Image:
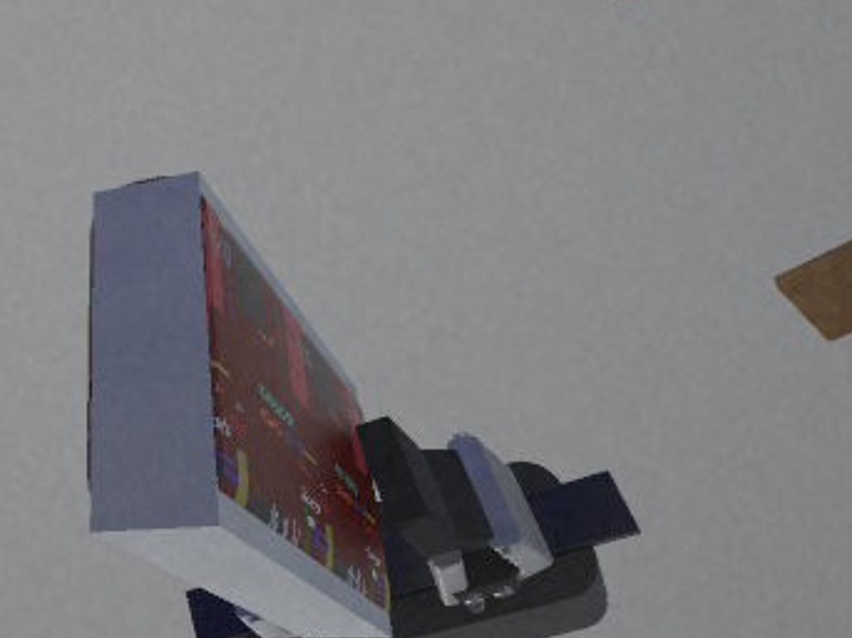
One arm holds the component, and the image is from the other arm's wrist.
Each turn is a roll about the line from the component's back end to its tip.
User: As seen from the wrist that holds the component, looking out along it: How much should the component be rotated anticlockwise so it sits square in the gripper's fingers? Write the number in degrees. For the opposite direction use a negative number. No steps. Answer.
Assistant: -13
